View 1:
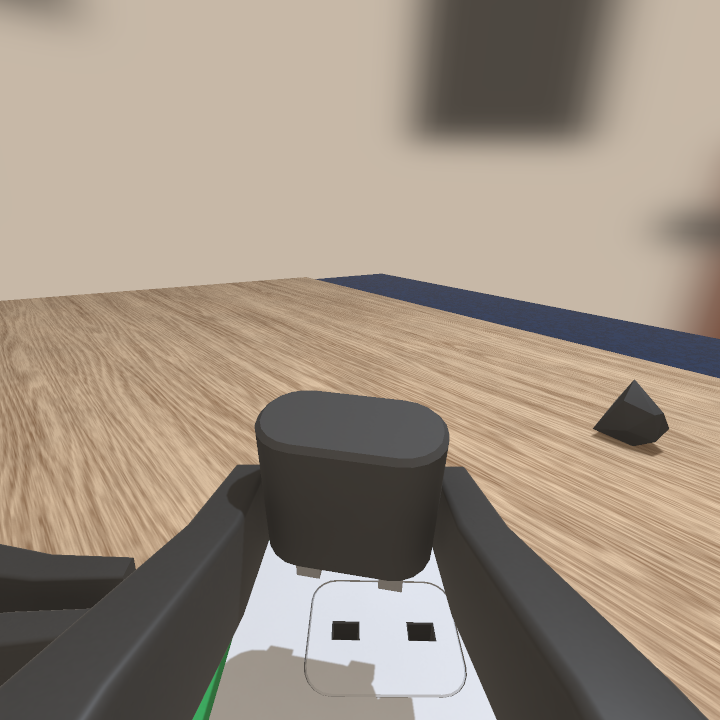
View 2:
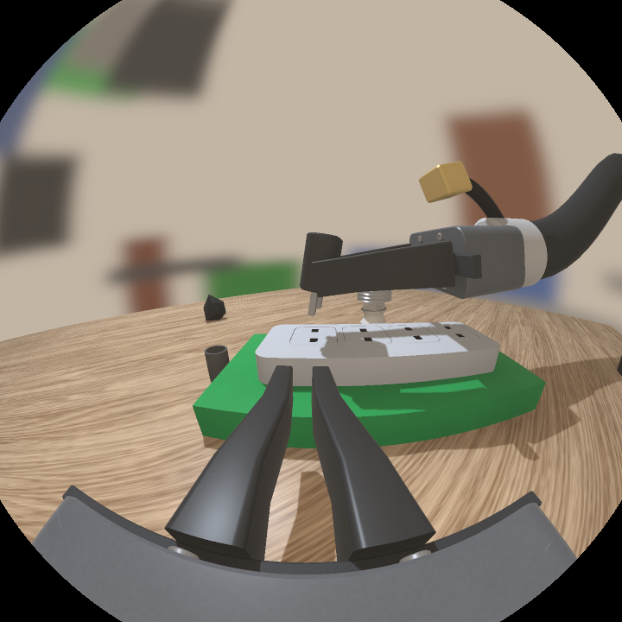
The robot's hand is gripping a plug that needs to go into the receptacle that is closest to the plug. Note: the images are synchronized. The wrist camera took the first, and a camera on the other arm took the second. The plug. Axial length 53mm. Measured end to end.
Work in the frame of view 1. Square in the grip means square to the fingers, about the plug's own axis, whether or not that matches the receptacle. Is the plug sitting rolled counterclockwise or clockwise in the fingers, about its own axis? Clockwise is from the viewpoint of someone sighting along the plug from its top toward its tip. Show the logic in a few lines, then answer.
Across its tip, its midline runs from [299, 569] to [402, 586]
Square in the fingers, that would run from [297, 577] to [402, 577]
So it's rolled about 10° clockwise
Answer: clockwise

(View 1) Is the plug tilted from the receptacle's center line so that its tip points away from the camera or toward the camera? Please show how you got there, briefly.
If it were straight, the plug would be seen about 43° from end-on
It's seen about 33° from end-on
Its top leans 43 - 33 = 10° toward the camera, so its tip points away from the camera
Answer: away

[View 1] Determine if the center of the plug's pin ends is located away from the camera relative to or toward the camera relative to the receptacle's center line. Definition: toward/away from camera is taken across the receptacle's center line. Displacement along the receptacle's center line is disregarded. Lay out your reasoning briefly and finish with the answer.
View 1: tip at [349, 577], receptacle at [383, 631]
View 2: tip at [315, 311], receptacle at [314, 334]
Let g be the gap along the axis, d the offset away from view 1's camera, and s the offset to the right in view 1
s ≈ -10.4 mm
In view 1 it looks 10.9 mm out along the axis: 0.61 g + 0.79 d + 0.05 s = 10.9
In view 2 it looks 16.9 mm out along the axis: 0.94 g + 0.04 d + 0.33 s = 16.9
Solving: g = 21.7 mm, d = -2.3 mm
Answer: toward

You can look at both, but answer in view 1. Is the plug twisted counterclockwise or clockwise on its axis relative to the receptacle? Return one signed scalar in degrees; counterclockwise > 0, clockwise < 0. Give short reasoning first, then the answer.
Across its tip, its midline runs from [299, 569] to [402, 586]
Matched to the receptacle, that would run from [297, 577] to [402, 577]
So it's rolled about 10° clockwise
Answer: -10

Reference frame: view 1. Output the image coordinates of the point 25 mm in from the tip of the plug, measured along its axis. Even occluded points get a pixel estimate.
[350, 513]

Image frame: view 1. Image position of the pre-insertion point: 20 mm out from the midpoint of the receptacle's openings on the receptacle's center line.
[387, 578]

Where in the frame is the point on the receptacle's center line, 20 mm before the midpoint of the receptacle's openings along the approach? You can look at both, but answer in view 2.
[313, 309]

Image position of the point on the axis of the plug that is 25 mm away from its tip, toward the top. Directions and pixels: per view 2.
[320, 276]

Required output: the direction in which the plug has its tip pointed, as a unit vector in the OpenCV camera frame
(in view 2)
[-0.14, 0.96, 0.26]

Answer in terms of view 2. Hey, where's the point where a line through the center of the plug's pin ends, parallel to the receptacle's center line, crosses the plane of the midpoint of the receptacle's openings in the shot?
[315, 339]

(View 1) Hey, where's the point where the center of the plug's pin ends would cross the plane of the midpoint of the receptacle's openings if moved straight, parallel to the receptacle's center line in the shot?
[347, 635]
